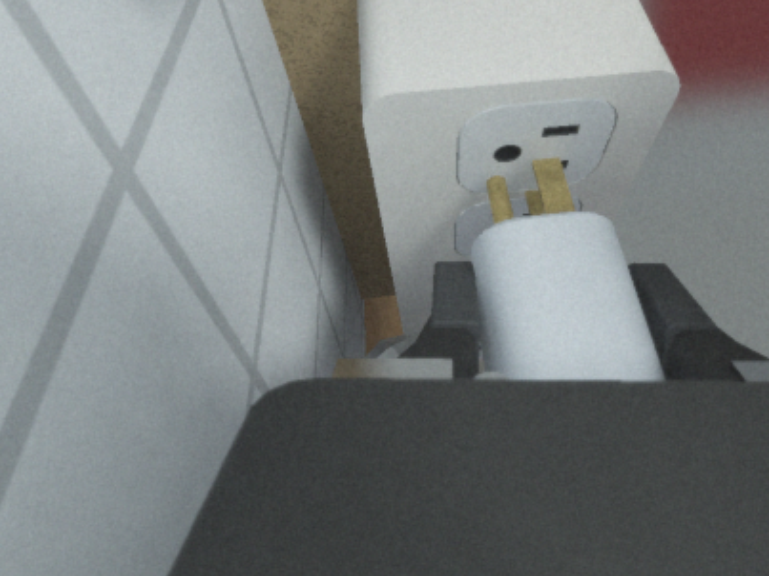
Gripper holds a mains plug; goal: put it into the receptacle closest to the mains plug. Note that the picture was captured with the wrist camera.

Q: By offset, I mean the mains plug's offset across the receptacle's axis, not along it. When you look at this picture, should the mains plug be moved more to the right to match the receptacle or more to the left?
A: right
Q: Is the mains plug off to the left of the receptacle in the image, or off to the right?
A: It's off to the left.
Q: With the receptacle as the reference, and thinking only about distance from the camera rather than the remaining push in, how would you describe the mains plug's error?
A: Further from the camera than the target
